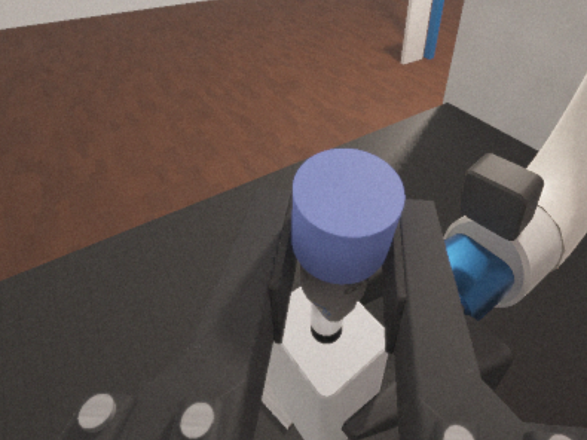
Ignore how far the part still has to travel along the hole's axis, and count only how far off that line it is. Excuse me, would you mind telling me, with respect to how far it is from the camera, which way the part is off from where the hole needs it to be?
Too near the camera
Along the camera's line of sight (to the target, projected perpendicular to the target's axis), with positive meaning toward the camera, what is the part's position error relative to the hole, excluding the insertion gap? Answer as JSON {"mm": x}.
{"mm": 3.4}
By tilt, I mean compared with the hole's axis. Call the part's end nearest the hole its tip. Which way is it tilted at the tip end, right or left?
left
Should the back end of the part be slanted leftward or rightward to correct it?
It should be slanted leftward.
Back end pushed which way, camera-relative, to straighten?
Away from the camera.
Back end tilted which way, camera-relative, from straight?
Toward the camera.
